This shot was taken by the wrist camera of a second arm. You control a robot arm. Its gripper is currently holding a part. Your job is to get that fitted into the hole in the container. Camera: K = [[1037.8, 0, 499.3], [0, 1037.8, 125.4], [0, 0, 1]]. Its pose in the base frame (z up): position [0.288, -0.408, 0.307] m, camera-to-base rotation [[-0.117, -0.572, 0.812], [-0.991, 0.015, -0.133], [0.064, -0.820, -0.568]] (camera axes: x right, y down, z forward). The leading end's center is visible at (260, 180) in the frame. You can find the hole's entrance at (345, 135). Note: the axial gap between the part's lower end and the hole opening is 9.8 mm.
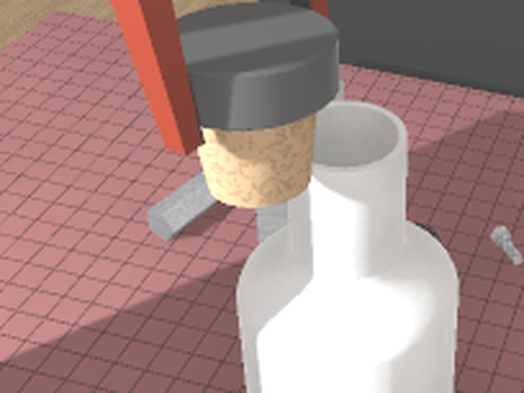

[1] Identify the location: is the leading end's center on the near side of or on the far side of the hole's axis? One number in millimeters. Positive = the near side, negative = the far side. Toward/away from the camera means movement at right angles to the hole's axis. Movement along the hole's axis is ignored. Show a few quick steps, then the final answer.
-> Leading end at (260, 180), hole at (345, 135)
Gap along the axis ≈ 9.8 mm
Pushed straight in, it lands at (262, 209)
Its miss has a component of 68.8 px to the near side
Scale that way ≈ 2.14 px/mm
Offset = 68.8 / 2.14 = 32.1 mm
Answer: 32.1
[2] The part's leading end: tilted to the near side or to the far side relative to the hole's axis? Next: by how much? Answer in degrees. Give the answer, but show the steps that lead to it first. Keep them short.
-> If it were straight, the part would be seen about 52° from end-on
It's seen about 59° from end-on
Its back end leans 59 - 52 = 7° to the far side, so its leading end points to the near side
Answer: Near side, 7 degrees
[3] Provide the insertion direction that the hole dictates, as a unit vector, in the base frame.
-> [0.00, 0.00, -1.00]
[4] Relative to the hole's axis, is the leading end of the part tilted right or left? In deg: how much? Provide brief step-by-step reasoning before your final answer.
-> Leading end at (260, 180)
30 mm back along its center line: (250, 77)
If it were straight, that would be at (252, 83)
The difference has a component of 2.1 px left
At about 4.14 px/mm, that's 2.1 / 4.14 = 0.5 mm
Its back end leans asin(0.5 / 30) = 1° that way, so its leading end points right
Answer: Right, 1 degree
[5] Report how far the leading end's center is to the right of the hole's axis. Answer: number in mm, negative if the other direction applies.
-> -24.0
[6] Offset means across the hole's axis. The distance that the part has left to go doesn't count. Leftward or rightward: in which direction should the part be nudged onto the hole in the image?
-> Rightward
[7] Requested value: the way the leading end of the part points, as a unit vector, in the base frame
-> [-0.11, -0.02, -0.99]
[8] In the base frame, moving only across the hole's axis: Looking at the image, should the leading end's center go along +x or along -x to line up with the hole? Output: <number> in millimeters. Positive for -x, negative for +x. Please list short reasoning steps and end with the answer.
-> Move right ≈ 24.0 mm, along [0.06, -1.00, 0.00]
Move to the far side ≈ 32.2 mm, along [1.00, 0.06, 0.00]
x: 24.0 × 0.06 + 32.2 × 1.0 = 33.6 mm
Answer: -33.6
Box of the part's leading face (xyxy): [208, 155, 310, 207]
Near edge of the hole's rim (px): (349, 167)
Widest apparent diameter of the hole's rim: 108 px
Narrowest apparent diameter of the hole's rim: 62 px
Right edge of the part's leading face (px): (310, 176)
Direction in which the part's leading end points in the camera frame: [-0.03, 0.88, 0.48]
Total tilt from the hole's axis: 6 degrees
